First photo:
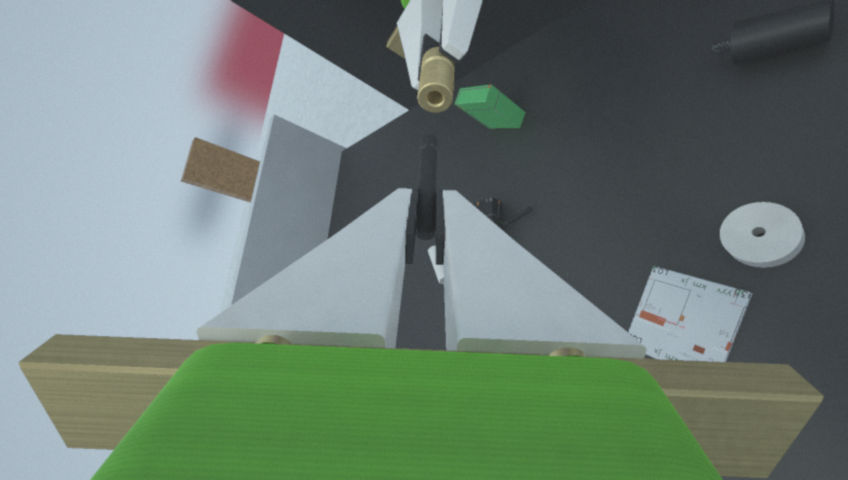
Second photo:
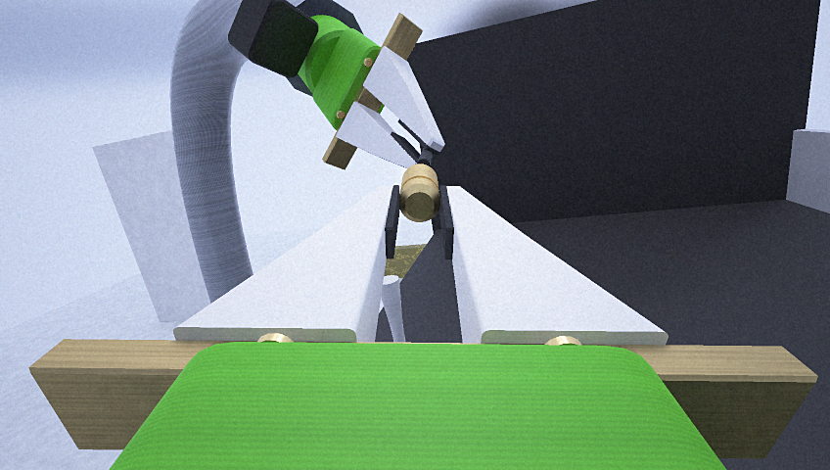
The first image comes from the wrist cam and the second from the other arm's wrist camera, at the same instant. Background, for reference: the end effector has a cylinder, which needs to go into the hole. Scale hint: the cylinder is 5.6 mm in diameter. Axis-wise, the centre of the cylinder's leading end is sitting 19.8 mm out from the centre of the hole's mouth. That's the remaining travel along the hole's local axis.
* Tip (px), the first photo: (429, 139)
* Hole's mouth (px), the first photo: (435, 98)
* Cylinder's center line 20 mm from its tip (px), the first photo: (427, 188)
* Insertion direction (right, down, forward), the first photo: [0.08, -0.84, 0.53]
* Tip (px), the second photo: (423, 165)
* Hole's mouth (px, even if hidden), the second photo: (419, 180)
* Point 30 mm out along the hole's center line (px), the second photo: (419, 159)
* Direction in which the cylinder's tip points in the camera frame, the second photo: [-0.08, 0.36, -0.93]
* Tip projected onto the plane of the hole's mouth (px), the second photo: (423, 180)
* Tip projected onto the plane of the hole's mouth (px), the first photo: (433, 101)

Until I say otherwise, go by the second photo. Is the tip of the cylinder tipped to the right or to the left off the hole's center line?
Left

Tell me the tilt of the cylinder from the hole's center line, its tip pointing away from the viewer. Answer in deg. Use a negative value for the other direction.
-5.2

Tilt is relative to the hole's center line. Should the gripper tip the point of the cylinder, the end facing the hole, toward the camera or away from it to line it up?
Away from it

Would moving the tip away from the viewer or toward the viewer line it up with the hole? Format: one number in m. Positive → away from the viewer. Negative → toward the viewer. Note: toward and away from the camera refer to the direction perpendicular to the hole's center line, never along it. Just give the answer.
0.0000
